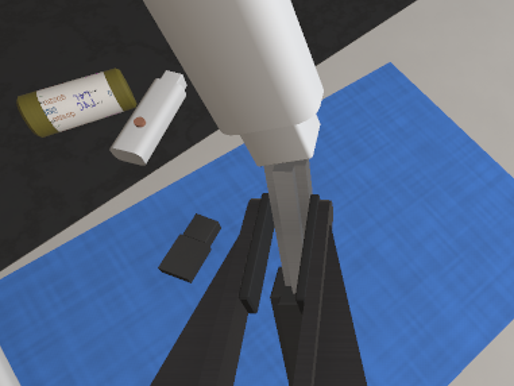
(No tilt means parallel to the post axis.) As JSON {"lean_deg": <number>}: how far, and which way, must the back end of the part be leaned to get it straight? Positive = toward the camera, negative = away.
{"lean_deg": -2.9}
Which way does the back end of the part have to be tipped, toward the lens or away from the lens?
Away from the lens
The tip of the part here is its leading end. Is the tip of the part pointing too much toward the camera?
No
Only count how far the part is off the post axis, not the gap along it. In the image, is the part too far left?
No
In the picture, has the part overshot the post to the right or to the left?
It has overshot to the right.
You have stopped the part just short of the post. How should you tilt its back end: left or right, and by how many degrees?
Right, 14.8°
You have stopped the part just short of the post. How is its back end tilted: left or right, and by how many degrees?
Left, 14.8°
